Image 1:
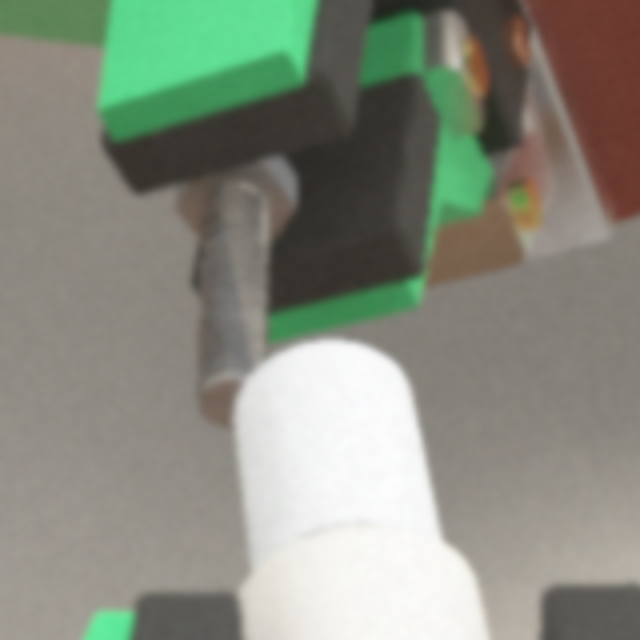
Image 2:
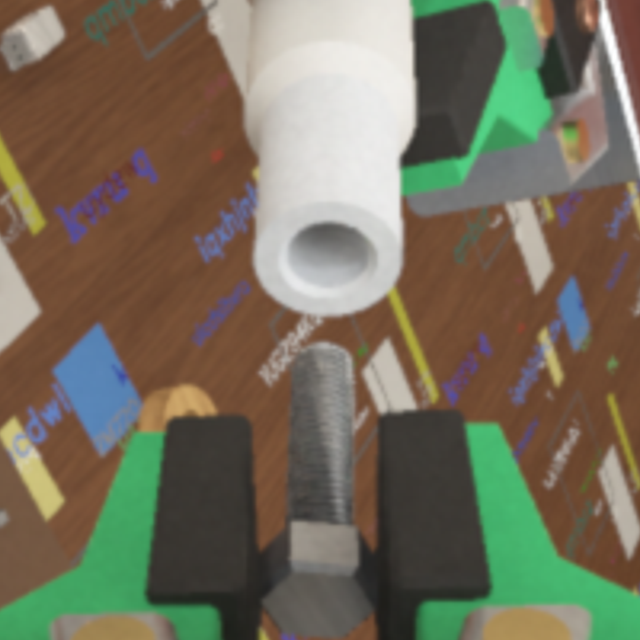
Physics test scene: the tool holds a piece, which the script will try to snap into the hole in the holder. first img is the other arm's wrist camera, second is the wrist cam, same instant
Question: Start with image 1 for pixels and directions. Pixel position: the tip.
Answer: [232, 404]

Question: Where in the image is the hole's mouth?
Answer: [323, 413]

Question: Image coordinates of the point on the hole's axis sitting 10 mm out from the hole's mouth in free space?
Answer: [307, 315]

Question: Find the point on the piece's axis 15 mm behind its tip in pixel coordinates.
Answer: [234, 259]

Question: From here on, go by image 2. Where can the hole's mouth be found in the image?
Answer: [327, 260]

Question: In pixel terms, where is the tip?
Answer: [322, 365]

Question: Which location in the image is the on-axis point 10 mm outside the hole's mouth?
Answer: [327, 353]

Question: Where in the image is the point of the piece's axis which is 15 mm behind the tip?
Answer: [319, 500]

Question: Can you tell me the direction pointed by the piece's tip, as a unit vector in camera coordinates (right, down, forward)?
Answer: [0.04, -0.78, 0.63]

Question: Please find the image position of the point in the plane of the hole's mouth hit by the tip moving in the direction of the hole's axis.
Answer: [323, 321]

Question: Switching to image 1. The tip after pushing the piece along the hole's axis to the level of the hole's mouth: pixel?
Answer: [238, 454]

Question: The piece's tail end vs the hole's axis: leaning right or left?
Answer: Right

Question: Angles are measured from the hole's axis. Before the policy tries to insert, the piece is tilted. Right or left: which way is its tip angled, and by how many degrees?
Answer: Left, 5 degrees

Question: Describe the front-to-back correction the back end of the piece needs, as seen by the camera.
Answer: Leaning away from the camera

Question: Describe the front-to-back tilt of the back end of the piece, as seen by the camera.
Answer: Leaning toward the camera

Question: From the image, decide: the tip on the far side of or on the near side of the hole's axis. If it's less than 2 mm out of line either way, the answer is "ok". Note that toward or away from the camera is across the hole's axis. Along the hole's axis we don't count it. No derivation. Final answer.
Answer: Far side

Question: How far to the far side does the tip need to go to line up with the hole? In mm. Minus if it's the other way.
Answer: -2.5

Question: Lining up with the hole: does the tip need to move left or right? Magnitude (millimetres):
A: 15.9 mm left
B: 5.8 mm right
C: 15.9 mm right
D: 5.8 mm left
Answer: B

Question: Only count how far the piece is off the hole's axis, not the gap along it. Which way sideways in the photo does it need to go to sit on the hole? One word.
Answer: right

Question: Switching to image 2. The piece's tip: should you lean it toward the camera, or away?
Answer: toward

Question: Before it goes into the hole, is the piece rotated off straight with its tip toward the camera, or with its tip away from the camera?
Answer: It's rotated with its tip away from the camera.

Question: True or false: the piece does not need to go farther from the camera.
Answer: True

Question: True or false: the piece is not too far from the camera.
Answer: False
